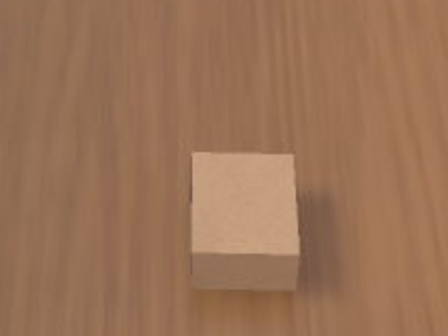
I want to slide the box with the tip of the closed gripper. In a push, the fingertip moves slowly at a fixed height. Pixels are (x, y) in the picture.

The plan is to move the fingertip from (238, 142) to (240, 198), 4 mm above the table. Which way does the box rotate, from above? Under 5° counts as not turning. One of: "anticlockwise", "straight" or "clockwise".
straight
